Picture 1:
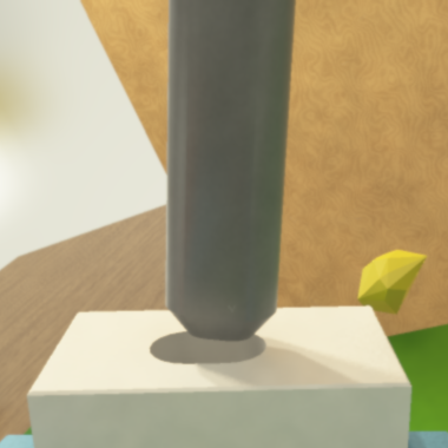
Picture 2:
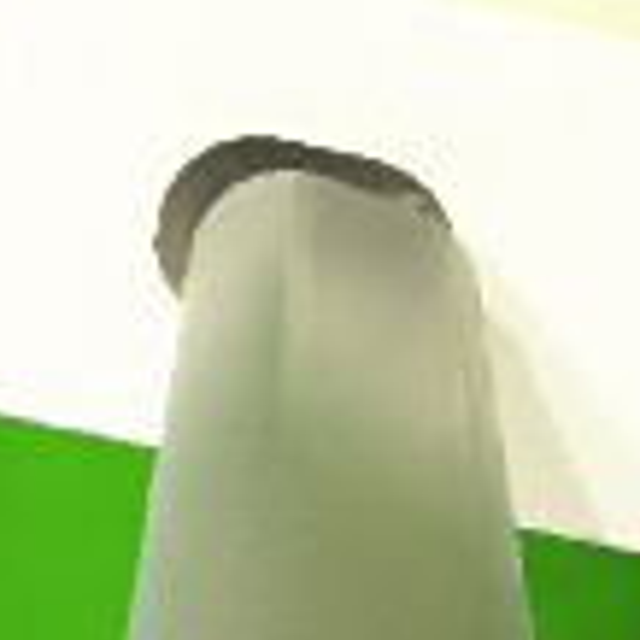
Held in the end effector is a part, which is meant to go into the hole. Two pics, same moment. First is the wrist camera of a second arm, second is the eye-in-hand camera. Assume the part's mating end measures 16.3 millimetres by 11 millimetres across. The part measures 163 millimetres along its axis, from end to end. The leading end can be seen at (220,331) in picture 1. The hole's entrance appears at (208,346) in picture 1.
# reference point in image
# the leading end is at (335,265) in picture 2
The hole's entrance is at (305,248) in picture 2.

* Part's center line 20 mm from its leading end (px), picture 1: (225,198)
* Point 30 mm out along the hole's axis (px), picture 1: (199,142)
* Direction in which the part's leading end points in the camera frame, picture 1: [-0.05, 0.95, 0.30]
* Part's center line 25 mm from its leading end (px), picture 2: (334,397)
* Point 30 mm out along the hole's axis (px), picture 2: (257,409)
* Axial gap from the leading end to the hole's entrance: 2.2 mm
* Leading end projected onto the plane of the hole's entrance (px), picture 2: (338,255)
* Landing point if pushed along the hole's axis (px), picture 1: (220,345)
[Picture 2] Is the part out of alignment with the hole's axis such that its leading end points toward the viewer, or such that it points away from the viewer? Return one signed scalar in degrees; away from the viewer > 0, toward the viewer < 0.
1
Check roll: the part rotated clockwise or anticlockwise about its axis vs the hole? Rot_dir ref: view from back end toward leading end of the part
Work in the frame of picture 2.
Clockwise
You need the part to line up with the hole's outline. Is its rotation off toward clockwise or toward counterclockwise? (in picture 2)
It's off toward clockwise.
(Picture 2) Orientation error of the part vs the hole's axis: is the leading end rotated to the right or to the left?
Left
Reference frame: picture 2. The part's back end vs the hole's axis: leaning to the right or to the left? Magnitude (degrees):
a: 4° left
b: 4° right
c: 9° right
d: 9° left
b
